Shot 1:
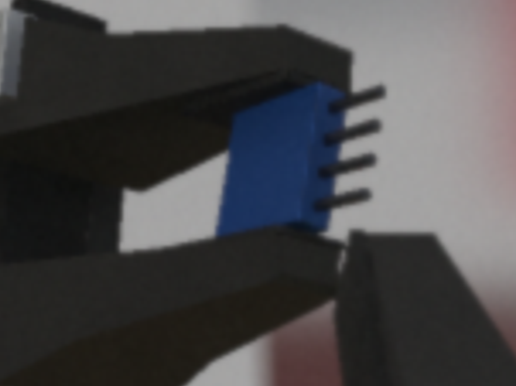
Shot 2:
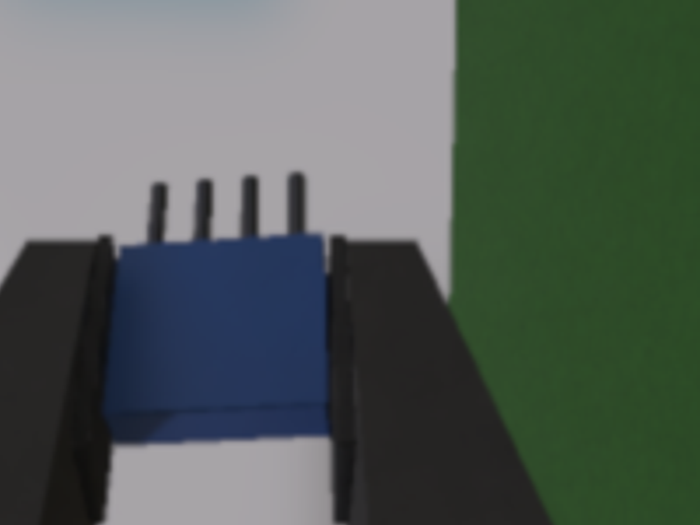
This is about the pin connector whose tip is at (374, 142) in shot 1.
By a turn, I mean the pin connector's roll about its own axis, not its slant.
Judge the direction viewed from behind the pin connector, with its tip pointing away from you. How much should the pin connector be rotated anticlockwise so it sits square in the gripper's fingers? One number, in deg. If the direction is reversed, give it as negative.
-6
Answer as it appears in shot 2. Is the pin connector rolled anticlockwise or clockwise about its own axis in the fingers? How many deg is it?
Anticlockwise, 6°
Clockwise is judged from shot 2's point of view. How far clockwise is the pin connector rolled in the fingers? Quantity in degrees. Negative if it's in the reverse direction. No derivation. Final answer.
-6
